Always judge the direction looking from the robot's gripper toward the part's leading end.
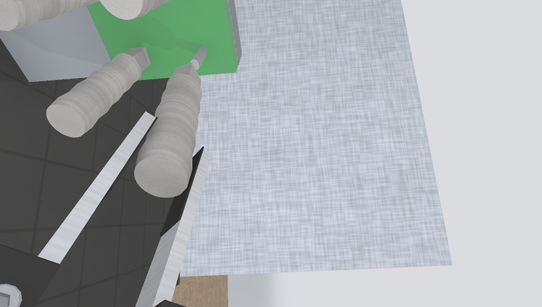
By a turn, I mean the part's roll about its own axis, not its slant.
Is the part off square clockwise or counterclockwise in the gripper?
clockwise
